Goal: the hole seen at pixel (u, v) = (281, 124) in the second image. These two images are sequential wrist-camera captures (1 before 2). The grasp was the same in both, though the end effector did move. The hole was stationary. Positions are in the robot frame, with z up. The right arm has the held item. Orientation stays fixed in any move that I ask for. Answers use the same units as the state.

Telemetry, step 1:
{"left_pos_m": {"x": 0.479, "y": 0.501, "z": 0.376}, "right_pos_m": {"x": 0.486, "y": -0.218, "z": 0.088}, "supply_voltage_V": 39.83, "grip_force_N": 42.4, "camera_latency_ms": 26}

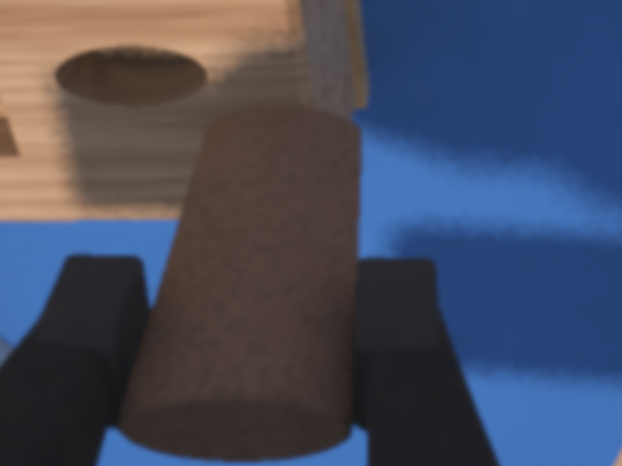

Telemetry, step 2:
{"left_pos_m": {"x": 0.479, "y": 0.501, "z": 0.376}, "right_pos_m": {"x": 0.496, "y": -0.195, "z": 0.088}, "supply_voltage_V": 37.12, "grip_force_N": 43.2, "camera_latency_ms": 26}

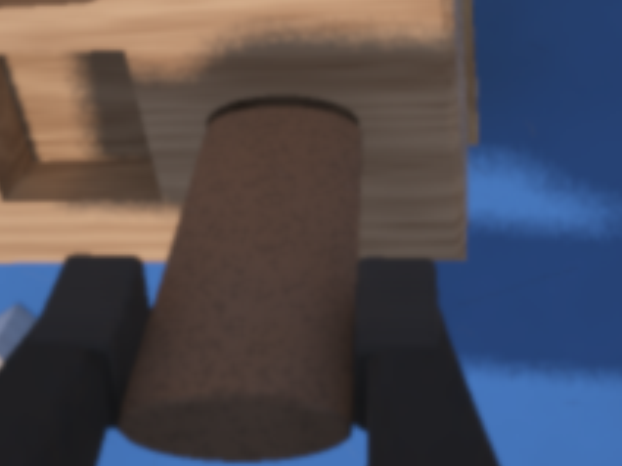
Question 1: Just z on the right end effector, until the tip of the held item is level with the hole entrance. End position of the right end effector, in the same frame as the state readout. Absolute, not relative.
{"x": 0.496, "y": -0.195, "z": 0.086}

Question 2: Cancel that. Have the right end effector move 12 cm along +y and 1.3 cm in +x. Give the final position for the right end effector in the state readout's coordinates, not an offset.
{"x": 0.509, "y": -0.075, "z": 0.088}
